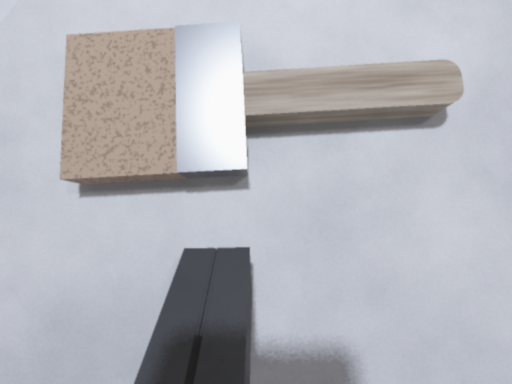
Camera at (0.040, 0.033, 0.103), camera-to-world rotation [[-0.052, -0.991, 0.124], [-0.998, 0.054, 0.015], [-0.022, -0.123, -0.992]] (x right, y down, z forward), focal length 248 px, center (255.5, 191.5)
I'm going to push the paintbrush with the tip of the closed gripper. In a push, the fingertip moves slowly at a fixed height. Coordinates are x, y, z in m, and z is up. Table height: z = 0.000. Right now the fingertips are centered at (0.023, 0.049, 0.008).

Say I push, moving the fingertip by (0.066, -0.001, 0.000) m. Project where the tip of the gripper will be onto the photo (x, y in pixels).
(216, 103)

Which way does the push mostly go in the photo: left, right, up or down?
up

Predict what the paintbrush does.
It slides along with almost no turn.

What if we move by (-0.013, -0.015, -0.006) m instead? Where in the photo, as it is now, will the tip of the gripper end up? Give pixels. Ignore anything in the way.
(262, 300)
